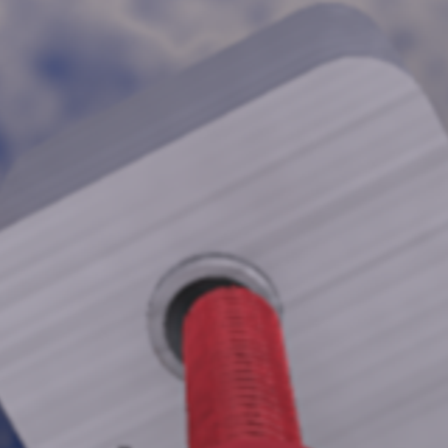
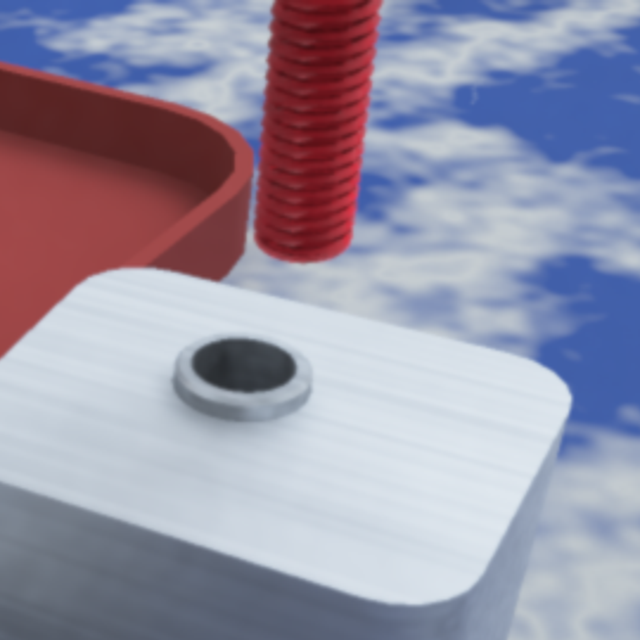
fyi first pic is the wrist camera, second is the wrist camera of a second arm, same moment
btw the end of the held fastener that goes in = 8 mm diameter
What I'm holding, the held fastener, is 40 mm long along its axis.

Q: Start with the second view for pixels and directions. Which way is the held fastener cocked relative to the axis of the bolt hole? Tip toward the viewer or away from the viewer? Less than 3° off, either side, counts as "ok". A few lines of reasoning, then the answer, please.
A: Tip at [301, 239]
10 mm back along its center line: [313, 126]
If it were straight, that would be at [317, 122]
The difference has a component of 3.7 px toward the viewer
At about 5.33 px/mm, that's 3.7 / 5.33 = 0.7 mm
Its rear end leans asin(0.7 / 10) = 4° that way, so its tip points away from the viewer
Final answer: Away
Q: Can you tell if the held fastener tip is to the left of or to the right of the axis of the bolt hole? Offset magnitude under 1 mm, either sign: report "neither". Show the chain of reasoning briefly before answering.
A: Tip at [301, 239], bolt hole at [243, 364]
Gap along the axis ≈ 11.3 mm
Pushed straight in, it lands at [285, 359]
Its miss has a component of 41.2 px to the right
Scale that way ≈ 11.98 px/mm
Offset = 41.2 / 11.98 = 3.4 mm
Final answer: Right
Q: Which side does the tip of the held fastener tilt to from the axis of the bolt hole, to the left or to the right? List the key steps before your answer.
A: Tip at [301, 239]
10 mm back along its center line: [313, 126]
If it were straight, that would be at [317, 122]
The difference has a component of 3.6 px to the left
At about 13.34 px/mm, that's 3.6 / 13.34 = 0.3 mm
Its rear end leans asin(0.3 / 10) = 2° that way, so its tip points to the right
Final answer: Right
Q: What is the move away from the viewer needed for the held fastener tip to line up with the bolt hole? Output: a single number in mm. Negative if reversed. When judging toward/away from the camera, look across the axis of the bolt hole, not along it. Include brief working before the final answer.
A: The second view: tip at [301, 239], bolt hole at [243, 364]
The first view: tip at [232, 332], bolt hole at [215, 325]
Let g be the gap along the axis, d the offset away from the second view's camera, and s the offset to the right in the second view
s ≈ 3.4 mm
In the second view it looks 10.4 mm out along the axis: 0.85 g + 0.52 d - 0.01 s = 10.4
In the first view it looks 0.5 mm out along the axis: 0.34 g - 0.66 d - 0.67 s = 0.5
Solving: g = 11.3 mm, d = 1.6 mm
Final answer: -1.6
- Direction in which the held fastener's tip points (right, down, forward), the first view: [-0.01, -0.19, 0.98]
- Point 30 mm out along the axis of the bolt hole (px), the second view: [283, 16]
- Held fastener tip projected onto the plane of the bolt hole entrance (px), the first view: [230, 286]
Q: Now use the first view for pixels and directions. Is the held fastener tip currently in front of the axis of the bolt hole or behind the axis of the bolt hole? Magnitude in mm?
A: In front, 3.5 mm
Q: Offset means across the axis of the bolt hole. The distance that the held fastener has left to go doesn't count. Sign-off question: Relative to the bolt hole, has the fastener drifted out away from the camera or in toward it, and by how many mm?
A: In toward the camera, 3.5 mm
